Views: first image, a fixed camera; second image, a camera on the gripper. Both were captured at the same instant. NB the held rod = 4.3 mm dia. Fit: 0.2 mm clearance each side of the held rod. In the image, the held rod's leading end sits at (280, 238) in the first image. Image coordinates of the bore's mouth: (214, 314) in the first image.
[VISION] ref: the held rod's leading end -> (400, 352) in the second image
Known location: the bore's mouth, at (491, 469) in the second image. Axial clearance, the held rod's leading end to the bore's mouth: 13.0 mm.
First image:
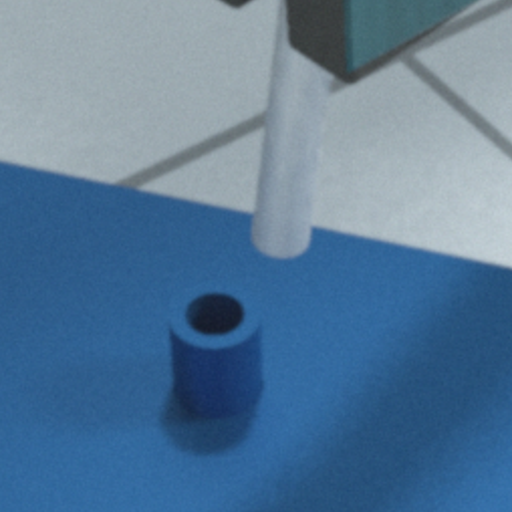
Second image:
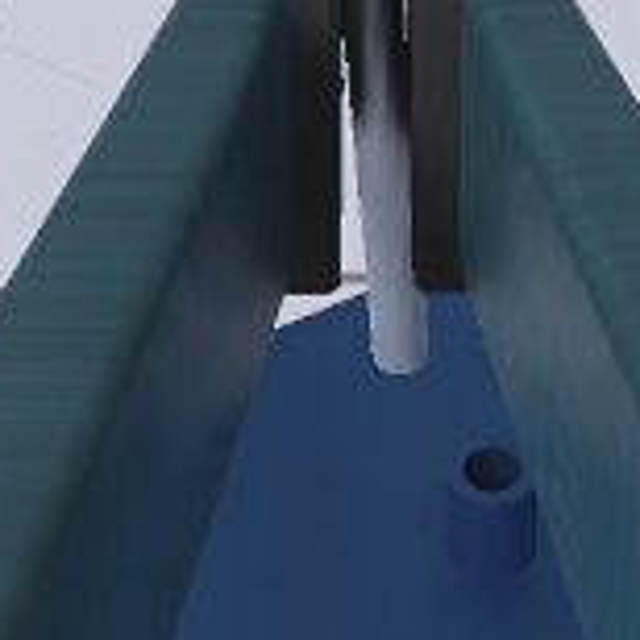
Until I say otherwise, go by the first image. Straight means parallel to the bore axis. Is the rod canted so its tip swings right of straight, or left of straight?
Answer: Left
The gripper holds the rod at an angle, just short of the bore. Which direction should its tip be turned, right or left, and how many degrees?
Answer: Right, 6 degrees
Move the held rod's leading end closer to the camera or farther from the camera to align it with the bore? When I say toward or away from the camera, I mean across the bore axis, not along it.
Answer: farther
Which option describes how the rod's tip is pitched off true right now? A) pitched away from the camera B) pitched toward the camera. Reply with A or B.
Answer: B
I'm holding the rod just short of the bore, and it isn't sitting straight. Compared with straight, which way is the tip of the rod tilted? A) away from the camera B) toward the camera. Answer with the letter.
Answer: B
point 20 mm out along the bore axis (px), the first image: (205, 126)
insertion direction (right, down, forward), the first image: [0.06, 0.74, 0.67]
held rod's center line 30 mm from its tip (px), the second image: (376, 59)
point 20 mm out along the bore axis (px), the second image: (493, 274)
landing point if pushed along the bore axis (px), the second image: (402, 477)
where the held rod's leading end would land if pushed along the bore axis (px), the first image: (282, 358)
